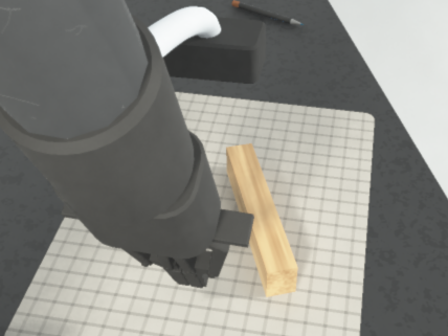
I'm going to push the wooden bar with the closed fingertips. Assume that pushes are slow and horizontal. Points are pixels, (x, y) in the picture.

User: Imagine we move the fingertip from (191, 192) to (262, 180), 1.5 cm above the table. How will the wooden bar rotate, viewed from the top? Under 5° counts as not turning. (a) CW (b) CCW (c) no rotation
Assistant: a
